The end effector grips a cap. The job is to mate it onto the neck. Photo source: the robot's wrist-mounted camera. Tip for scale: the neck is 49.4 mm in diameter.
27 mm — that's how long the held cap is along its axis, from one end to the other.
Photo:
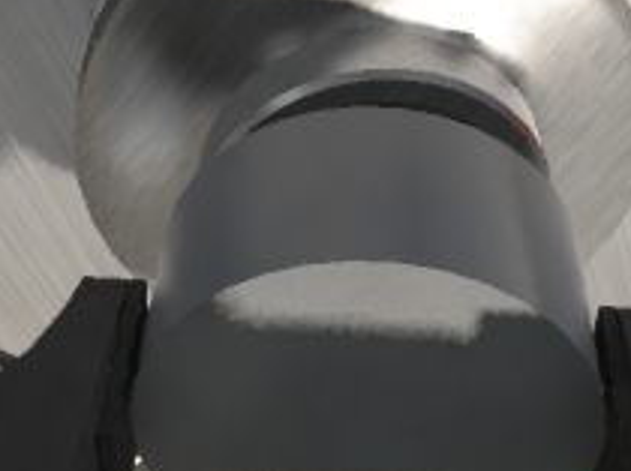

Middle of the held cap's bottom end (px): [368, 273]
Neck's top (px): [376, 219]
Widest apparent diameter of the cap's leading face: 414 px
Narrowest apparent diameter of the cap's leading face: 304 px
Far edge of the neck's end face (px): [391, 336]
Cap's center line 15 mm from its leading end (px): [366, 356]
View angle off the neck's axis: 41°
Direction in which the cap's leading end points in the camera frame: [0.06, -0.65, 0.76]

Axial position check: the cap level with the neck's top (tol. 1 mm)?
No
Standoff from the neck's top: 11.6 mm
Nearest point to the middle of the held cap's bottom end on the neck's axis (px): [384, 277]
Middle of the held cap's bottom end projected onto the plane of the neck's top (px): [361, 216]

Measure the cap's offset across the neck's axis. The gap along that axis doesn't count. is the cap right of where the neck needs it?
no

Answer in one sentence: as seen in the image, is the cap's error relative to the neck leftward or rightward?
Its error is leftward.

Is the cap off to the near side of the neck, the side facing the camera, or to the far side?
near

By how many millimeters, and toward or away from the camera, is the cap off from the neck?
1.0 mm toward the camera.
